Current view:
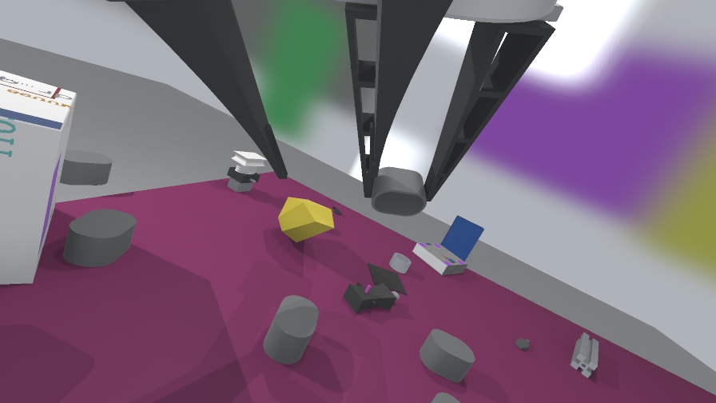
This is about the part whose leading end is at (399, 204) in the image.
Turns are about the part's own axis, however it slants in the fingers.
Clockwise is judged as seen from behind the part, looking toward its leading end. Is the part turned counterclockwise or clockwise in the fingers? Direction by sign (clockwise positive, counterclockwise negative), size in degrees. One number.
-8.2

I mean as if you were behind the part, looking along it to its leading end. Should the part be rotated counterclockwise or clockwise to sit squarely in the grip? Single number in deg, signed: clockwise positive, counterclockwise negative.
8.2

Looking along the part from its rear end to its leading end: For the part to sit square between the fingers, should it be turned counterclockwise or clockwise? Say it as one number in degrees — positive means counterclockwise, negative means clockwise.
-8.2

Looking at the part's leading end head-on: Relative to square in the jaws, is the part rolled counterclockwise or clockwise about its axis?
clockwise
